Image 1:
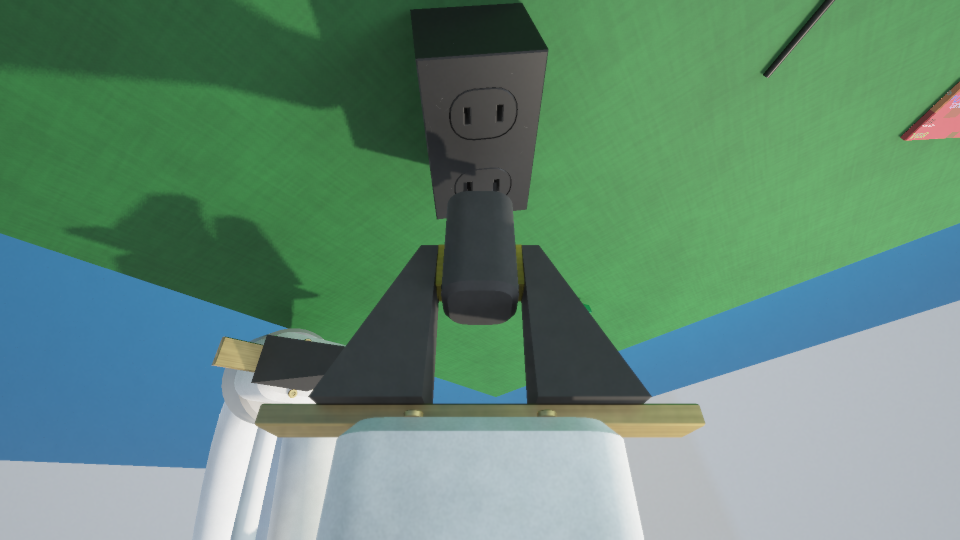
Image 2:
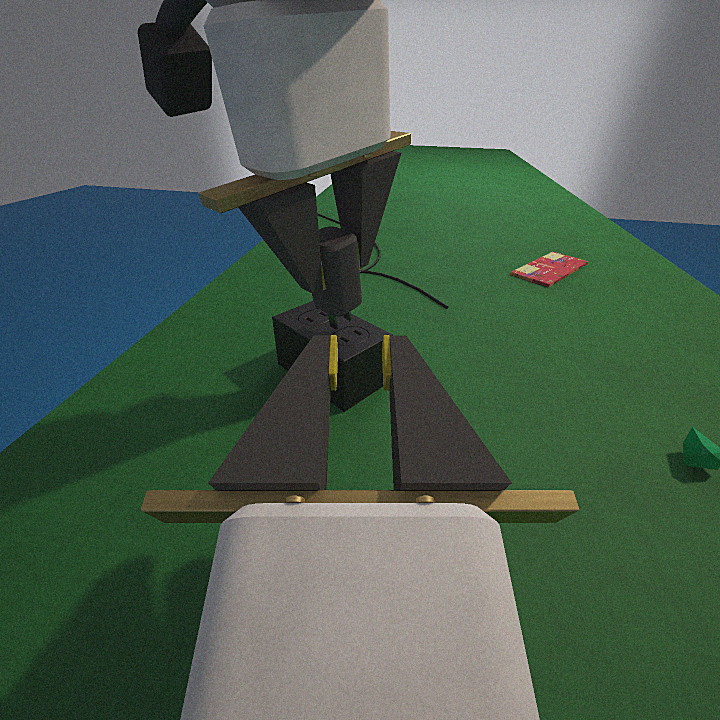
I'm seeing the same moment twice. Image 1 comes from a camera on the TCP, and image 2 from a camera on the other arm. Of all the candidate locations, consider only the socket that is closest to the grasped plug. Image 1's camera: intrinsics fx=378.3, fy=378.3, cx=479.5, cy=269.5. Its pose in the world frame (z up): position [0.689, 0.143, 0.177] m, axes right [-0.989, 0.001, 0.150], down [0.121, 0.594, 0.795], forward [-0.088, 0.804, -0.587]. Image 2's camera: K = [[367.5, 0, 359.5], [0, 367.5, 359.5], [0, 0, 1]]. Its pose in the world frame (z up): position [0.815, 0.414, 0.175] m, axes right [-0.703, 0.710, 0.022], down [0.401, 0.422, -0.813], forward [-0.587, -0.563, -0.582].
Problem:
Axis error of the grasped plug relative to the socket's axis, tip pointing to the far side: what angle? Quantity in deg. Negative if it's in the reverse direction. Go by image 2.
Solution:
6
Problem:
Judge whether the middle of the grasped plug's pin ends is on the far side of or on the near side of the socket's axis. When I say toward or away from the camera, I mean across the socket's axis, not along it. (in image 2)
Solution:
far side
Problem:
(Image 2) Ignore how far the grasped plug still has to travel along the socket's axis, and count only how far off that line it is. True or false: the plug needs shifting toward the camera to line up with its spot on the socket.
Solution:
True
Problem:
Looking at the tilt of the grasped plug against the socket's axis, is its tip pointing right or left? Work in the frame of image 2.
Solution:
right
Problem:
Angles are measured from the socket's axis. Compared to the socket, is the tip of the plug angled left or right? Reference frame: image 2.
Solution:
Right.
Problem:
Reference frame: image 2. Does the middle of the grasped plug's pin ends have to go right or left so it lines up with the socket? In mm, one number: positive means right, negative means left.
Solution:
6.5
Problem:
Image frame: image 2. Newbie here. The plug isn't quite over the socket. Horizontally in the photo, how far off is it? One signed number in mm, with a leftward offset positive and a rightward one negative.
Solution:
+6.5 mm
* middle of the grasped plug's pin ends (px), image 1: [479, 187]
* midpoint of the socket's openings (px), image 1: [483, 187]
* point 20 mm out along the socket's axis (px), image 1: [490, 217]
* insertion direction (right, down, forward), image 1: [-0.15, -0.80, 0.59]
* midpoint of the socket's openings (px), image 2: [350, 335]
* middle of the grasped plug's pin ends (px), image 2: [340, 323]
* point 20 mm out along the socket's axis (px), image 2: [350, 309]
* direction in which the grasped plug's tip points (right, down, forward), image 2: [0.08, 0.74, 0.67]
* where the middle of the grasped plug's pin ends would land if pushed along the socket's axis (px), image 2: [340, 333]
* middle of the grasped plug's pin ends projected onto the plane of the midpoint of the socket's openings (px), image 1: [477, 176]
